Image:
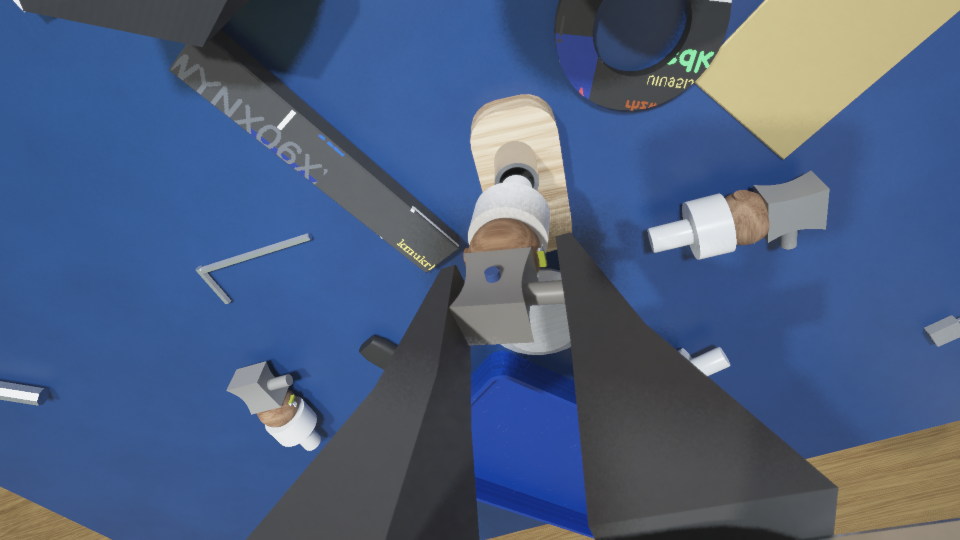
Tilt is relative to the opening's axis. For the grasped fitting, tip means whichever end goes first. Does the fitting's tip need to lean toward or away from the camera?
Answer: It needs to lean away from the camera.
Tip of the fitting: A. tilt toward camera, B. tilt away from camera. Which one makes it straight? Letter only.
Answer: B
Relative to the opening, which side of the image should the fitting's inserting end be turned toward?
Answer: Left
